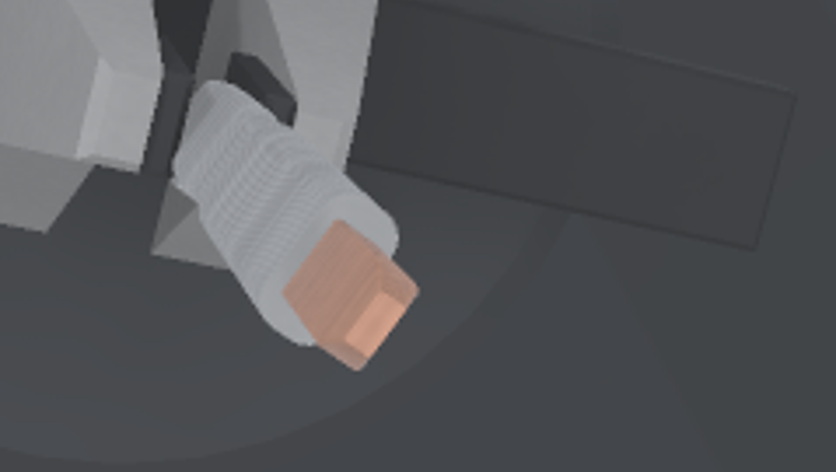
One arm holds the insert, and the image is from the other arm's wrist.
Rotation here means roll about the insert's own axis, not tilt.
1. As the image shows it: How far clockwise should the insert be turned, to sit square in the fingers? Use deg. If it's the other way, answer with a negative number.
-23

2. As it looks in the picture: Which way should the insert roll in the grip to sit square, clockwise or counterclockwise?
counterclockwise
